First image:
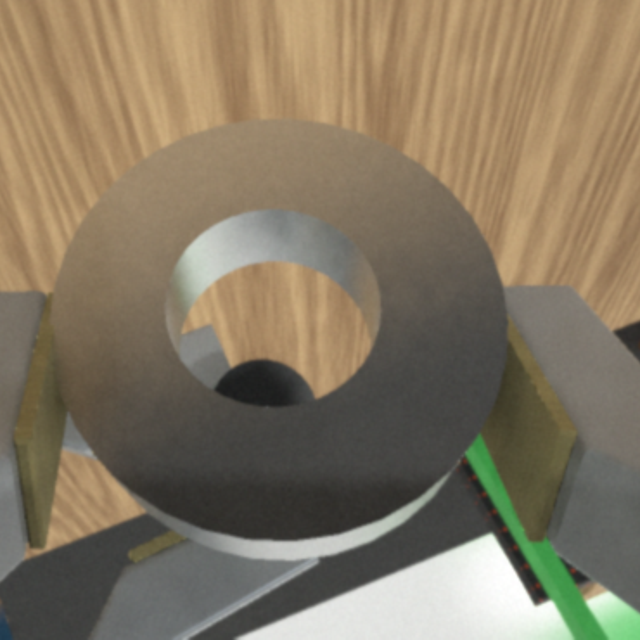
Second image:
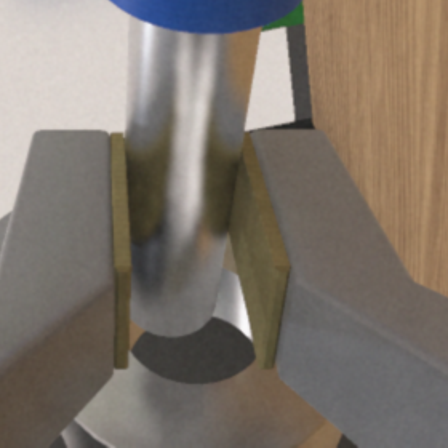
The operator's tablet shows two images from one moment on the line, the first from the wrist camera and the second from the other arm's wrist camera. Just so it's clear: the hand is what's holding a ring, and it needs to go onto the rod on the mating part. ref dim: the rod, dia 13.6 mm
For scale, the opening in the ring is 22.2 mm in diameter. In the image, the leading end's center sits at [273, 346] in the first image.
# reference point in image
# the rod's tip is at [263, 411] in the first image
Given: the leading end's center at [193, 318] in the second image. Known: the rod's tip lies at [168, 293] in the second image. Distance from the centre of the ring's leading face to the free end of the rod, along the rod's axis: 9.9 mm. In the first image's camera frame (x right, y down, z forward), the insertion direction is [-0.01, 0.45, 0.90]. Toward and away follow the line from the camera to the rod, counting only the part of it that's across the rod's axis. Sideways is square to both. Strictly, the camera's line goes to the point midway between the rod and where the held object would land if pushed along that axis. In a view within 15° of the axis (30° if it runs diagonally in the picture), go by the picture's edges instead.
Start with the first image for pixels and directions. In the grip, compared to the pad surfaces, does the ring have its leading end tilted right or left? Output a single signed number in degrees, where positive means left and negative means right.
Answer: -7

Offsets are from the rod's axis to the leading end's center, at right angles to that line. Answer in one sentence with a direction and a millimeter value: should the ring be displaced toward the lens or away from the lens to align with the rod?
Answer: It should be displaced 5.1 mm toward the lens.

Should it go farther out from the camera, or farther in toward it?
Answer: Farther in toward the camera, 5.1 mm.

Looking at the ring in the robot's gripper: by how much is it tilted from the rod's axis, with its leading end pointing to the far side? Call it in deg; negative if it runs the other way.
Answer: 0

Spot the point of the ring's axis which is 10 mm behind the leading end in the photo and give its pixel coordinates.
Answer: [272, 312]

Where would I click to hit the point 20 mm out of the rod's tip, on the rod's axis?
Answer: [280, 364]

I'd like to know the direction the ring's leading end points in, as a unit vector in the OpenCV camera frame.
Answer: [0.11, 0.49, 0.87]

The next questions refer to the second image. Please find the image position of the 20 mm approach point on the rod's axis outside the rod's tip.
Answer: [160, 369]

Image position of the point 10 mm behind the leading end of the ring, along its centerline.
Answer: [194, 359]

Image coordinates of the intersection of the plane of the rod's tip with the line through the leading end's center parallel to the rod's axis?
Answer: [199, 278]

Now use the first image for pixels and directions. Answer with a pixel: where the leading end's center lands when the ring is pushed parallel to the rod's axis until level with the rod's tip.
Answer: [266, 370]

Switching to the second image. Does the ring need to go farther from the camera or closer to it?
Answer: Closer to the camera, by 3.3 mm.

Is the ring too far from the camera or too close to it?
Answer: Too far from the camera, by 3.3 mm.

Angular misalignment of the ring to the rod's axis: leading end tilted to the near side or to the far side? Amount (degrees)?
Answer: Far side, 4°

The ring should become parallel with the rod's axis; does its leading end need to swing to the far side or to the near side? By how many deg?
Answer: Near side, 4°

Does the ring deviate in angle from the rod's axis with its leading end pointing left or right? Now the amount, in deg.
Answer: Left, 6°

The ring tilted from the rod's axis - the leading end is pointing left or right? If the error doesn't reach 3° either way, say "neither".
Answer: Left
